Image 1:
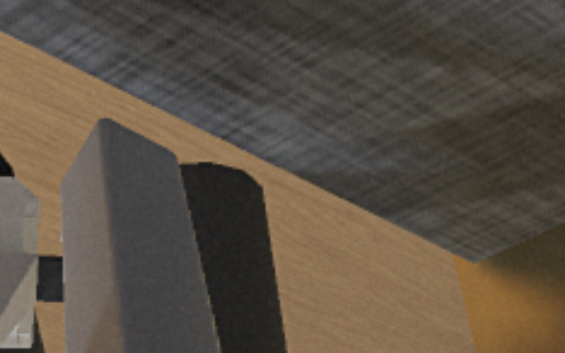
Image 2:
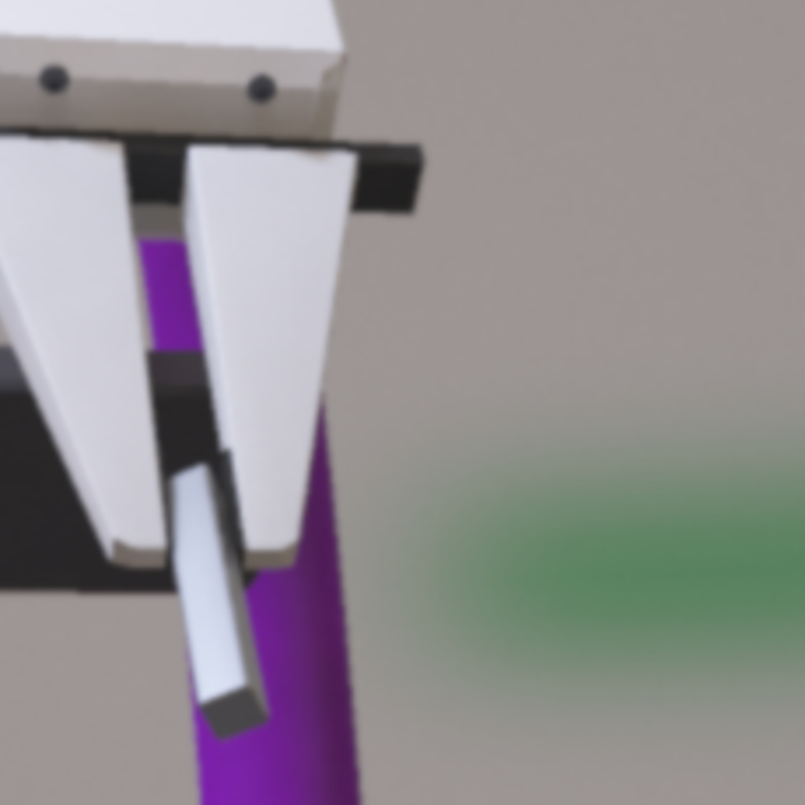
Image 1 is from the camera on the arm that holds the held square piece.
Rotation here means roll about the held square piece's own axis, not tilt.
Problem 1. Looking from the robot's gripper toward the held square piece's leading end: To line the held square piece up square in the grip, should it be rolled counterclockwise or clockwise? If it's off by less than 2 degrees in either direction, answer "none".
counterclockwise

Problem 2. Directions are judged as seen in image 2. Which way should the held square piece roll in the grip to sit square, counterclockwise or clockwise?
clockwise
